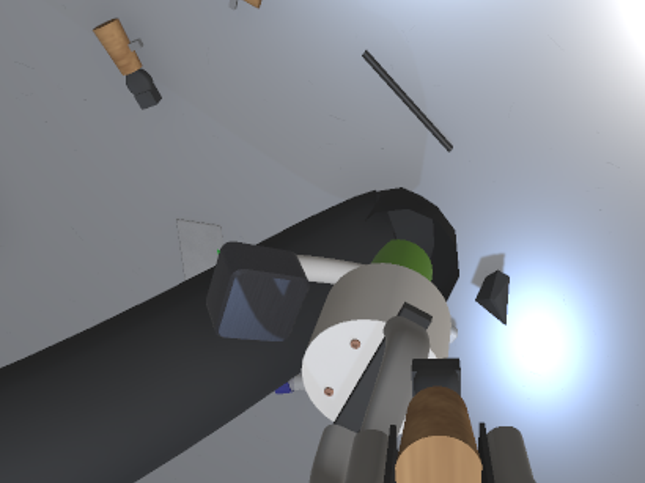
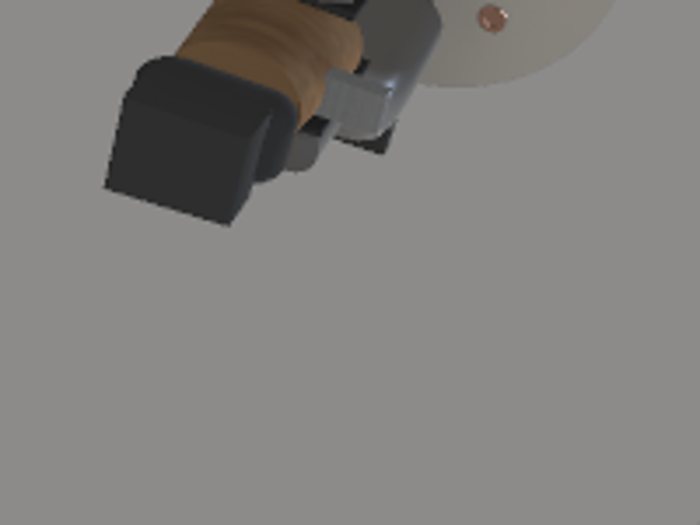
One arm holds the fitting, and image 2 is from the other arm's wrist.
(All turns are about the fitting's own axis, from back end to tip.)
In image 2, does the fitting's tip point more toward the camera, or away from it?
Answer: Toward

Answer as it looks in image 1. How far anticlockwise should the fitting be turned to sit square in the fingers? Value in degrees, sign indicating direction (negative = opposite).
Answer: 0
